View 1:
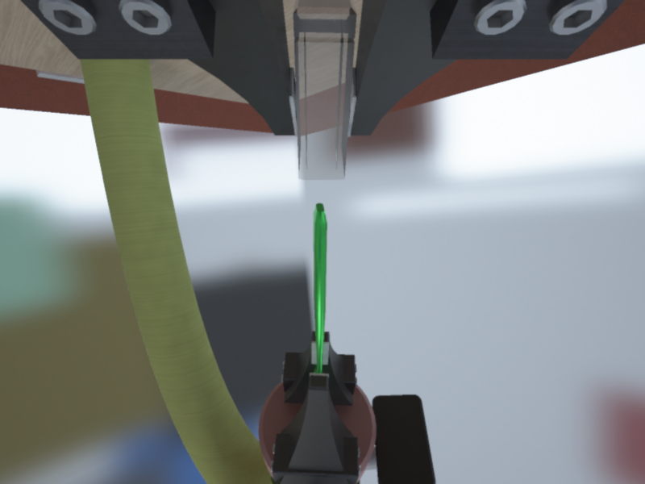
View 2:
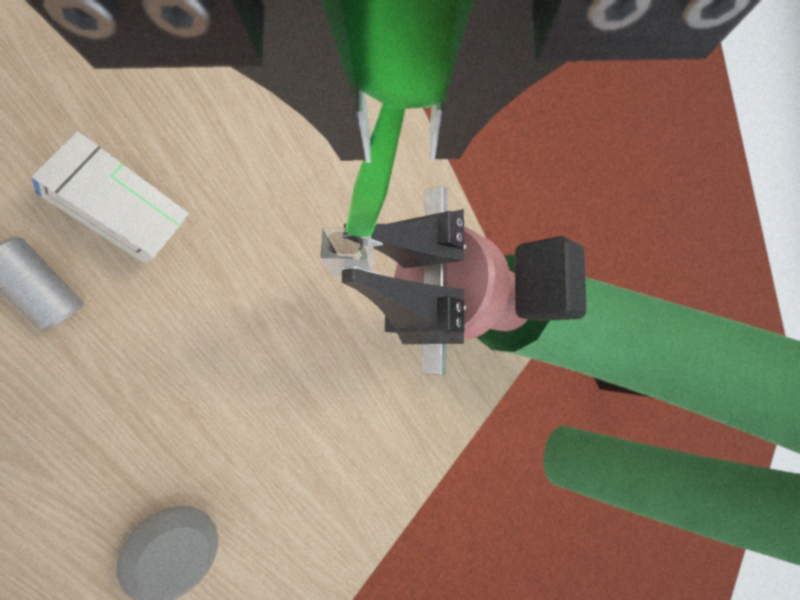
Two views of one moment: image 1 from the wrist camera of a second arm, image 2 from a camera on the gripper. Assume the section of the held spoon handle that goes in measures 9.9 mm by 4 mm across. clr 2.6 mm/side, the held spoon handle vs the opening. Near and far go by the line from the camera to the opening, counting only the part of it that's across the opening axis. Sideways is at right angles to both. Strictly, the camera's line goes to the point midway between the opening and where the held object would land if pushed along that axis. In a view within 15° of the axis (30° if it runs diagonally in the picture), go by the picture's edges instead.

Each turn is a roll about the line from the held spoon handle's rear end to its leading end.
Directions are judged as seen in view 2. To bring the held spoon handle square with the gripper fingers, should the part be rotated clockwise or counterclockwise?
counterclockwise
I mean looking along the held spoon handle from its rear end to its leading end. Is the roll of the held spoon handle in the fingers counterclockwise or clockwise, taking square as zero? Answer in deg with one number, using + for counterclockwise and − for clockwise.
-7.9
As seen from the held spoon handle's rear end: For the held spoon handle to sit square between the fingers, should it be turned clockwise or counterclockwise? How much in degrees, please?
7.9° counterclockwise
